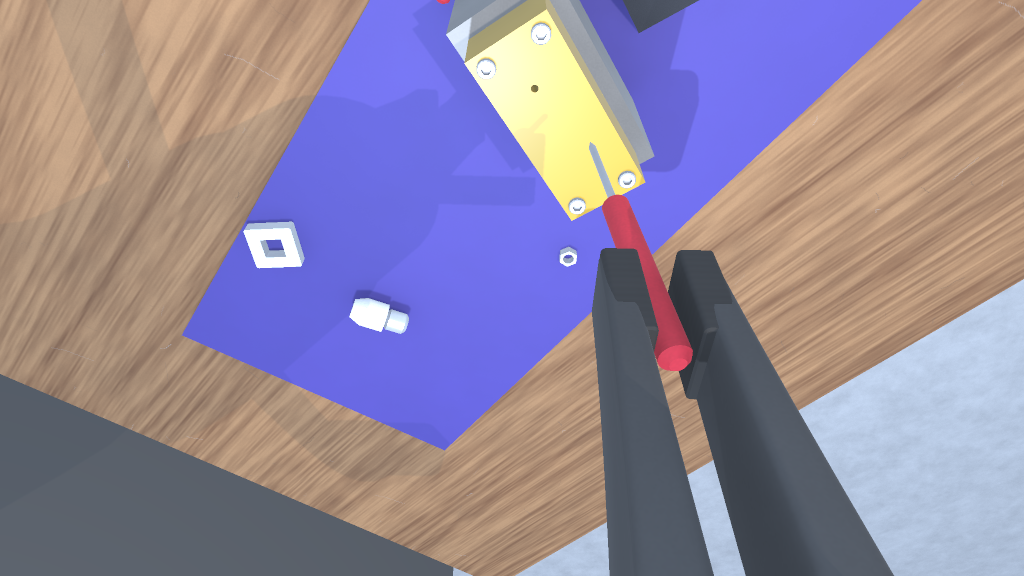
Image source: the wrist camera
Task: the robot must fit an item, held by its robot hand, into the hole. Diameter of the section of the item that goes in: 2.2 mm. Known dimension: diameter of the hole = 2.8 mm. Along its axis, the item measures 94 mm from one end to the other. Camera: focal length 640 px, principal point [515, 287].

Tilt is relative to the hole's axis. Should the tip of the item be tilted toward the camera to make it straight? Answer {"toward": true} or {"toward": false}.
{"toward": false}
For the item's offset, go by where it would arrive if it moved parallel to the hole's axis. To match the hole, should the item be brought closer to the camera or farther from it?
Closer
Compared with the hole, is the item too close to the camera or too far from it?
Too far
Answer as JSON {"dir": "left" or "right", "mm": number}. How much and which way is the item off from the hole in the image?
{"dir": "right", "mm": 15.6}
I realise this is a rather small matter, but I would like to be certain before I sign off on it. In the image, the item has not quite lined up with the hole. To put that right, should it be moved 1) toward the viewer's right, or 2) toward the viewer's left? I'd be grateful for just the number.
2
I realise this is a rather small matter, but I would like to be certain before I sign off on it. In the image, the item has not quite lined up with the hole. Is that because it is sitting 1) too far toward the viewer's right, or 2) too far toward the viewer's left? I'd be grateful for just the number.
1
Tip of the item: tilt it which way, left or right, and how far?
5° to the right
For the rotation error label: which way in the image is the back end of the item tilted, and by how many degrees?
Right, 5°
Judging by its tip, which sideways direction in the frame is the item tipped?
Left
